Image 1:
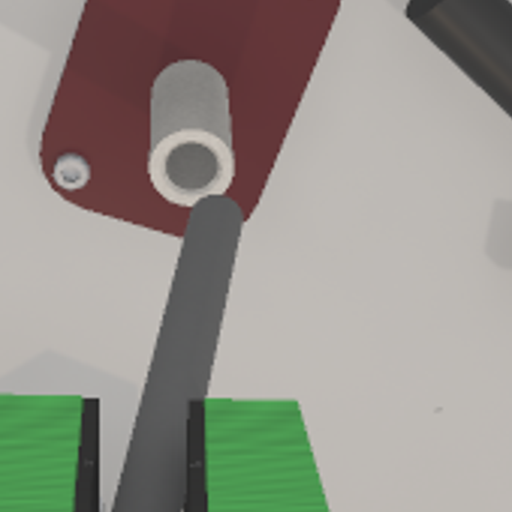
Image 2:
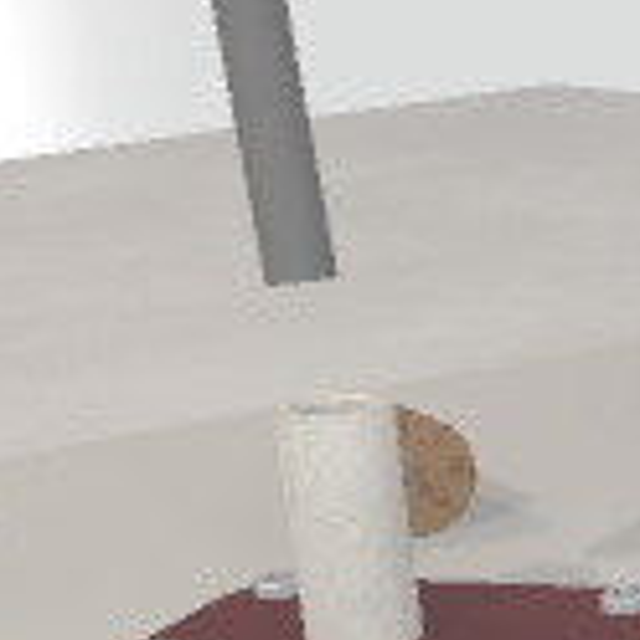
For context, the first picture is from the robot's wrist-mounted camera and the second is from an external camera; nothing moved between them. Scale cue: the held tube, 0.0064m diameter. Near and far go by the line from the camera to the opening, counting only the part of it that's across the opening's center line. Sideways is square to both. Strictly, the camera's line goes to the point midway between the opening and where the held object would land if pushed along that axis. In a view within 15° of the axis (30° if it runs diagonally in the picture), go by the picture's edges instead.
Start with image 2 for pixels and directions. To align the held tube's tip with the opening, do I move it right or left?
Right
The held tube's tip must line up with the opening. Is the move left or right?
Right
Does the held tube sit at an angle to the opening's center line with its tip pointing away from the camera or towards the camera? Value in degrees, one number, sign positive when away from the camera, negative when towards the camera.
-9
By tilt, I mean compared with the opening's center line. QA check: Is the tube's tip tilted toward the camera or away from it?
The tip is tilted 9° toward the camera.
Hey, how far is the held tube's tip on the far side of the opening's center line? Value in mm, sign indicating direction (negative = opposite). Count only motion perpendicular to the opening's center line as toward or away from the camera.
-2.6
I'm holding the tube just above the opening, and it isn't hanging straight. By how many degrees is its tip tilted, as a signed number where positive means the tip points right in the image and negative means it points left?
3°
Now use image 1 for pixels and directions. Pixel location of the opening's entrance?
[191, 168]
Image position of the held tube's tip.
[216, 217]
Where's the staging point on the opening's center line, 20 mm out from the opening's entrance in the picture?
[193, 242]
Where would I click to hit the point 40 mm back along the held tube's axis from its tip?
[166, 429]
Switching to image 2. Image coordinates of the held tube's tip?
[302, 281]
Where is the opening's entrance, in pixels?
[333, 403]
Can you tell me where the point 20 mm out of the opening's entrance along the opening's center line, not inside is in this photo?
[304, 195]
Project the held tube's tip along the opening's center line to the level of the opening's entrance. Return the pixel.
[320, 411]
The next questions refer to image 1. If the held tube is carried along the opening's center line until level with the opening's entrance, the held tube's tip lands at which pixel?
[214, 172]
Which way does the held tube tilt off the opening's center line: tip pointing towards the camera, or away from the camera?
Towards
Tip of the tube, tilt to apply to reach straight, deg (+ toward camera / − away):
-4°
